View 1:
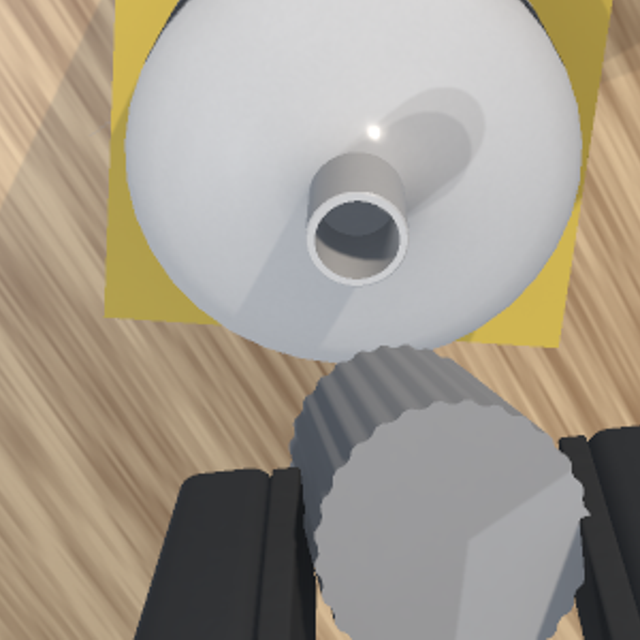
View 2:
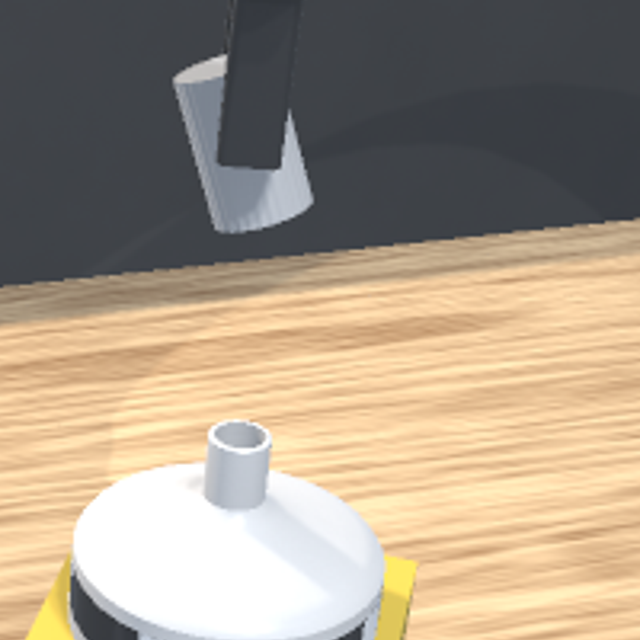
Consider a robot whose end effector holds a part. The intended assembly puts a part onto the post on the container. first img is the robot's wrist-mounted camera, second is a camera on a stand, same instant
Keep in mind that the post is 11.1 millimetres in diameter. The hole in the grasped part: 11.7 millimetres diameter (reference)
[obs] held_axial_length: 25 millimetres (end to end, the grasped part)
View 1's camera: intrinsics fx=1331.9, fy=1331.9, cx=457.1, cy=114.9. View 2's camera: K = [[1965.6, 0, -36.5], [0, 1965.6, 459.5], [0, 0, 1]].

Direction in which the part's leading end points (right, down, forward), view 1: [-0.18, 0.04, 0.98]
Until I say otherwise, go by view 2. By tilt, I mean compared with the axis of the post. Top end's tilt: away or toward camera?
away
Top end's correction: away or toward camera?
toward
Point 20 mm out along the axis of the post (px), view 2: (251, 333)
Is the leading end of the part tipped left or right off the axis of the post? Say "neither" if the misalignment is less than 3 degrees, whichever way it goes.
Right
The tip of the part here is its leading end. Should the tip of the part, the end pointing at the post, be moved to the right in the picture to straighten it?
No
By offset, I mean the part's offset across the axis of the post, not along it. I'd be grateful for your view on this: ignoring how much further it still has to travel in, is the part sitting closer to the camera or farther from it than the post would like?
farther
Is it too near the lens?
No
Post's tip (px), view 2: (240, 435)
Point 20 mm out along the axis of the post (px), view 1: (358, 329)
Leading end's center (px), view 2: (263, 213)
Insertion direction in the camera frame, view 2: [-0.02, 0.85, 0.52]
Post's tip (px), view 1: (357, 240)
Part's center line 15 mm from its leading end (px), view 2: (239, 127)
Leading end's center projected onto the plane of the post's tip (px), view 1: (383, 237)
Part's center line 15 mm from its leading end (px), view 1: (426, 498)
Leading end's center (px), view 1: (395, 451)
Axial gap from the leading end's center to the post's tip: 0.0408 m
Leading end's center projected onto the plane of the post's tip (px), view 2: (240, 427)
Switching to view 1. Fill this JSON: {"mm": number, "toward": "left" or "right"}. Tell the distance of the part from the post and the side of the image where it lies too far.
{"mm": 2.8, "toward": "right"}
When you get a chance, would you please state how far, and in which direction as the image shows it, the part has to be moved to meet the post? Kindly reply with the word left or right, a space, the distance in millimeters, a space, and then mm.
left 2.8 mm
